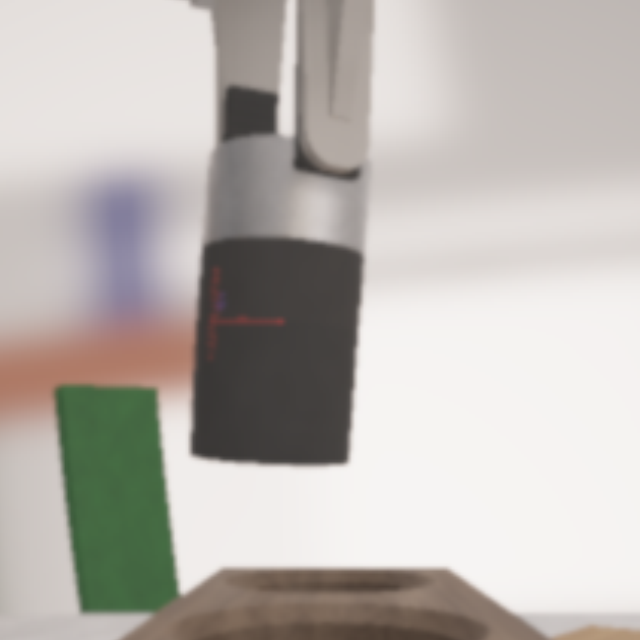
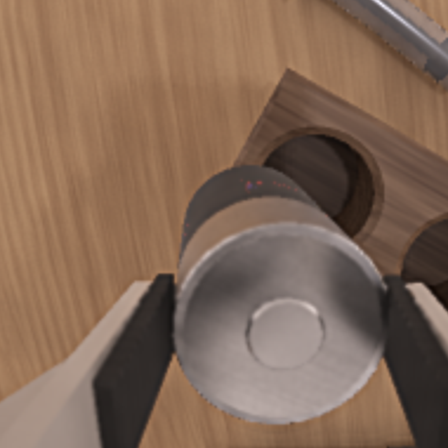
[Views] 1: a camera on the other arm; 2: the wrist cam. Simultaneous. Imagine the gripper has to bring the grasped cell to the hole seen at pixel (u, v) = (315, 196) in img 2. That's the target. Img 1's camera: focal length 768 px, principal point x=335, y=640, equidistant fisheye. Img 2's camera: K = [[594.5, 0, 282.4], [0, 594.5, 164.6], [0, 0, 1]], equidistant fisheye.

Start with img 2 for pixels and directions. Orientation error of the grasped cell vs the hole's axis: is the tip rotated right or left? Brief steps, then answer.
Tip at x=249, y=230
50 mm back along its center line: x=284, y=332
If it were straight, that would be at x=228, y=335
The difference has a component of 56.4 px right
At about 8.64 px/mm, that's 56.4 / 8.64 = 6.5 mm
Its back end leans asin(6.5 / 50) = 7° that way, so its tip points left
So: left

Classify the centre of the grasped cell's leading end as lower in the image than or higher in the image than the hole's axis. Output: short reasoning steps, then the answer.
Tip at x=249, y=230, hole at x=315, y=196
Gap along the axis ≈ 18.2 mm
Pushed straight in, it lands at x=253, y=210
Its miss has a component of 14.4 px down in the image
Scale that way ≈ 4.34 px/mm
Offset = 14.4 / 4.34 = 3.3 mm
So: lower

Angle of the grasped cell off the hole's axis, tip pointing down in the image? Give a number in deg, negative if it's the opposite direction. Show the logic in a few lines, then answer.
Tip at x=249, y=230
50 mm back along its center line: x=284, y=332
If it were straight, that would be at x=228, y=335
The difference has a component of 2.3 px up in the image
At about 7.79 px/mm, that's 2.3 / 7.79 = 0.3 mm
Its back end leans asin(0.3 / 50) = 0° that way
So: 0

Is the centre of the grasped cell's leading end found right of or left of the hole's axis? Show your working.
Tip at x=249, y=230, hole at x=315, y=196
Gap along the axis ≈ 18.2 mm
Pushed straight in, it lands at x=253, y=210
Its miss has a component of 62.0 px left
Scale that way ≈ 4.43 px/mm
Offset = 62.0 / 4.43 = 14.0 mm
So: left
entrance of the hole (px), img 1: x=329, y=579
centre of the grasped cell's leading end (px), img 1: x=269, y=460
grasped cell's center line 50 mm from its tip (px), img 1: x=290, y=159
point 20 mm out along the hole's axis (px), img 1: x=329, y=444
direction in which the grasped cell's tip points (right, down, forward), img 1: [-0.07, 0.95, 0.30]
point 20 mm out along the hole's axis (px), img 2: x=321, y=215
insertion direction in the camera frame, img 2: [-0.01, -0.14, 0.99]
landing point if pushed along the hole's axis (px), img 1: x=270, y=571

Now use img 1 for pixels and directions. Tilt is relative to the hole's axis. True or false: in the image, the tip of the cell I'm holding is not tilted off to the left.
False

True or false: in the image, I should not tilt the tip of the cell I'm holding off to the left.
True
